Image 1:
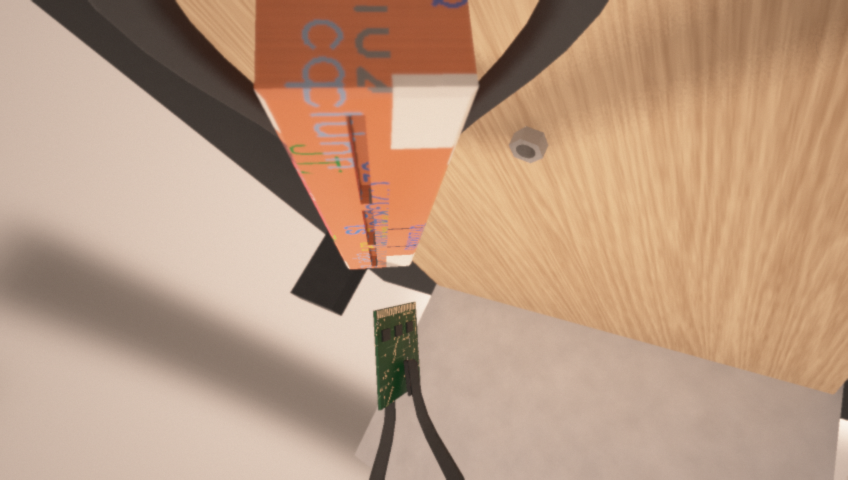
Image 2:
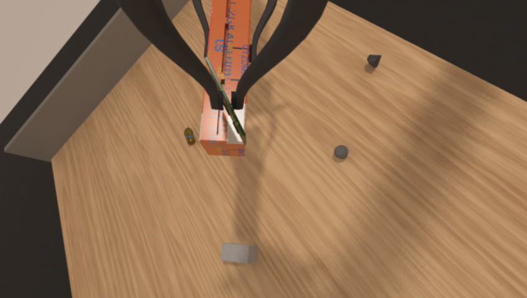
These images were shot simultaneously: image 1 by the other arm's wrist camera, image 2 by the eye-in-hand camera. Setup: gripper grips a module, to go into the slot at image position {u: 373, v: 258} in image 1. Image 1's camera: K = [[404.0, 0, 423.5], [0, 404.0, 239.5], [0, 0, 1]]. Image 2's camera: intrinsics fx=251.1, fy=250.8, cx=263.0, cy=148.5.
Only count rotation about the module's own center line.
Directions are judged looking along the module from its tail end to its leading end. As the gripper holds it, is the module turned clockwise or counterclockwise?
counterclockwise
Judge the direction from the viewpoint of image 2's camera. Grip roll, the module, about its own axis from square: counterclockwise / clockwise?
counterclockwise
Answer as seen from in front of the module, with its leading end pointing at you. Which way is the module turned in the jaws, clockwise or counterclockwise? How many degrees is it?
25° clockwise
